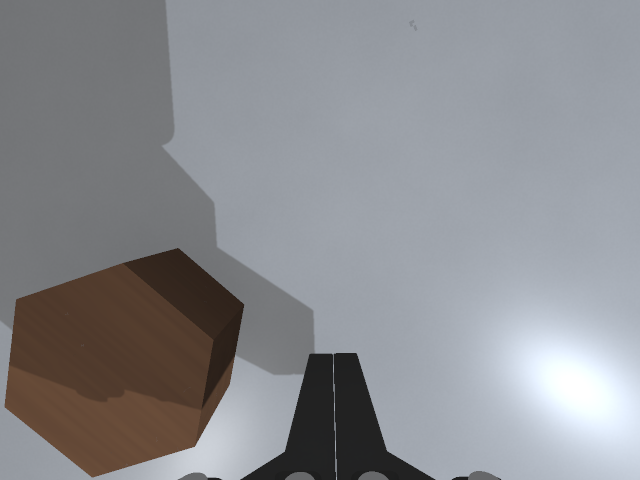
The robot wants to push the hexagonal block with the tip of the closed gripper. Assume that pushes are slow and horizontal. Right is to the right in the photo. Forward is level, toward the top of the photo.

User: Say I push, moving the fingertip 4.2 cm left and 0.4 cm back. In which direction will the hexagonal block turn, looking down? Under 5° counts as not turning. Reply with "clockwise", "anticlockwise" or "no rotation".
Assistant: clockwise

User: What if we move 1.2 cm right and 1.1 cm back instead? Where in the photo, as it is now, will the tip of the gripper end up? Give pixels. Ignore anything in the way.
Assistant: (376, 426)
